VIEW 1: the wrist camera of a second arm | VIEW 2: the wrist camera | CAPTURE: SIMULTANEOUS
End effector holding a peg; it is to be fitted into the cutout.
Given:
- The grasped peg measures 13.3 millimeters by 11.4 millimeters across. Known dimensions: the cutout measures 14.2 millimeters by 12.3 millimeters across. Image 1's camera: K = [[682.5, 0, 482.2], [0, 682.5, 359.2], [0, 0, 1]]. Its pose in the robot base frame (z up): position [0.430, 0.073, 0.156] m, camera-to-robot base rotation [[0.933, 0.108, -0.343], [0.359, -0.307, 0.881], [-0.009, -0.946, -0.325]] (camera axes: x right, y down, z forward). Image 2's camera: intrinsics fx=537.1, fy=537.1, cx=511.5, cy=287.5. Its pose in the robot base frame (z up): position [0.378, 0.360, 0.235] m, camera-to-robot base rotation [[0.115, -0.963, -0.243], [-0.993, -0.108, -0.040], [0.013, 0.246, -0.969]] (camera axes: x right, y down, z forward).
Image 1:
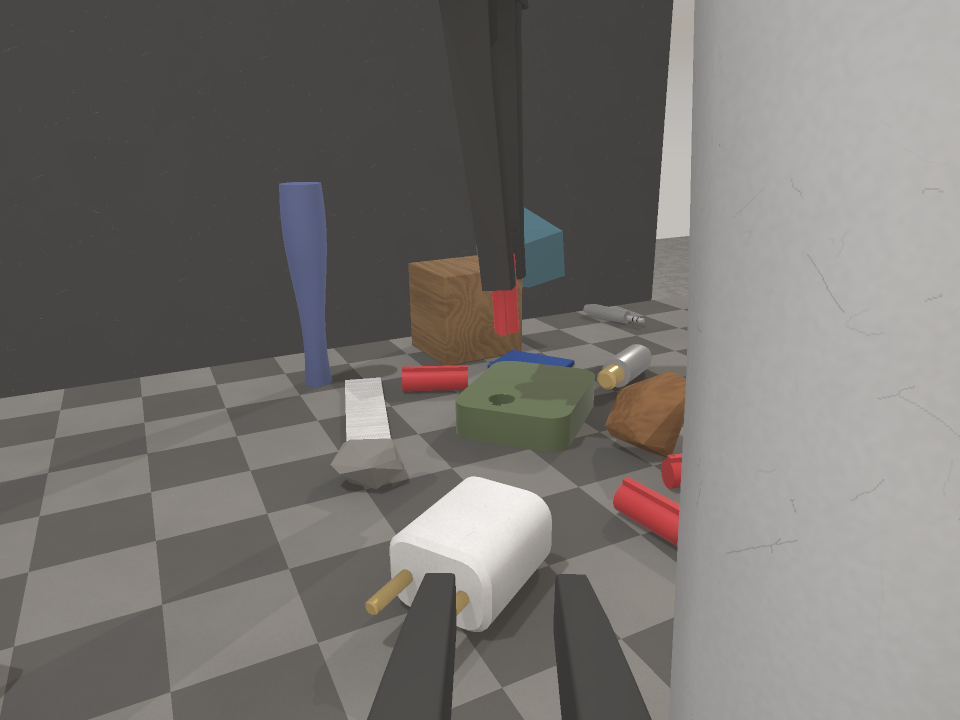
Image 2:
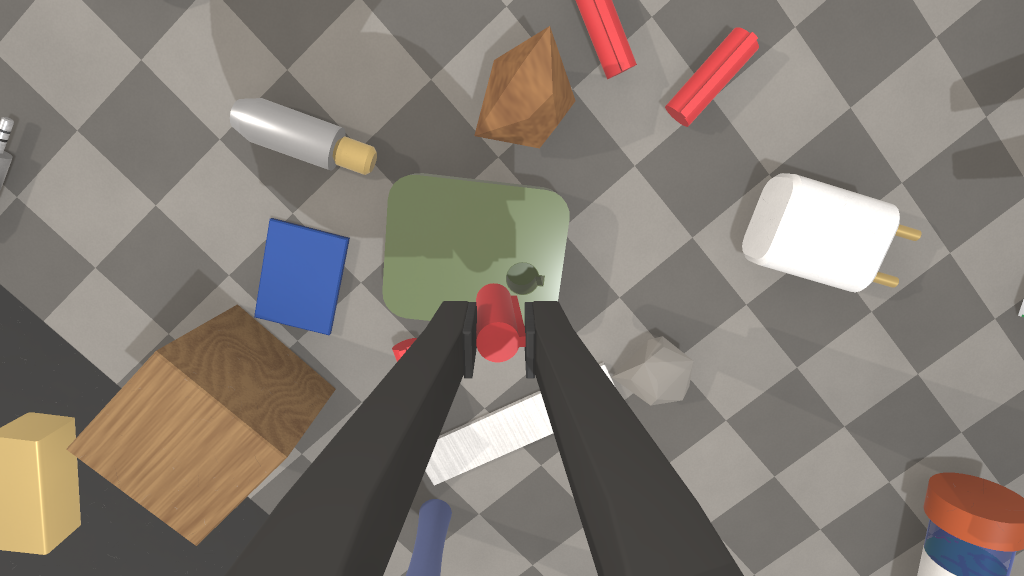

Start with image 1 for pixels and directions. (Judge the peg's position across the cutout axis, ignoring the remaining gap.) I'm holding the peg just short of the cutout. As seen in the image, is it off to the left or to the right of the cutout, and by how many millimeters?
To the right, 2.3 mm
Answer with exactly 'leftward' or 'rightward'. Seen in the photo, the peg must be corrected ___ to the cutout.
leftward
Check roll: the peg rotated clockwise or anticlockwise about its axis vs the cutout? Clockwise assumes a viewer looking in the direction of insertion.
anticlockwise
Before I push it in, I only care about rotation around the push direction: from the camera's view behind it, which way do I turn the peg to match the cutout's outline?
Clockwise
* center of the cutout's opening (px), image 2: (522, 278)
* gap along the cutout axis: 29.9 mm
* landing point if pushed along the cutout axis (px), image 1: (506, 390)
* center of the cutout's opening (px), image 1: (501, 398)
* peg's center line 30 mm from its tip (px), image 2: (497, 335)
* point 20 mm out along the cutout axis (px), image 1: (501, 357)
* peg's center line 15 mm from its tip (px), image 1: (504, 298)
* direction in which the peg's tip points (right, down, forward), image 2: [-0.07, -0.30, 0.95]
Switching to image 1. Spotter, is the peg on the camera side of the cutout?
No
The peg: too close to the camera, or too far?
Too far
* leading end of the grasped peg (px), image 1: (506, 330)
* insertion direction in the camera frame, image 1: [0.01, 0.95, 0.33]
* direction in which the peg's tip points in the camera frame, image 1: [0.07, 0.93, 0.36]
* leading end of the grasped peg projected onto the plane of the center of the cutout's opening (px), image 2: (495, 278)
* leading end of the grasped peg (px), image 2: (493, 300)
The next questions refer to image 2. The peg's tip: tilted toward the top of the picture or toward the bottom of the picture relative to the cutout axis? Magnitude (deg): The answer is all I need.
up, 3°
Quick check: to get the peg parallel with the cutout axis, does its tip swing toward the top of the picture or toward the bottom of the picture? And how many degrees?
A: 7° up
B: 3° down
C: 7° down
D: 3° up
B
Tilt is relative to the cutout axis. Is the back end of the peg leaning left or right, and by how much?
Right, 3°
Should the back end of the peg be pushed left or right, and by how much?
Left, 3°
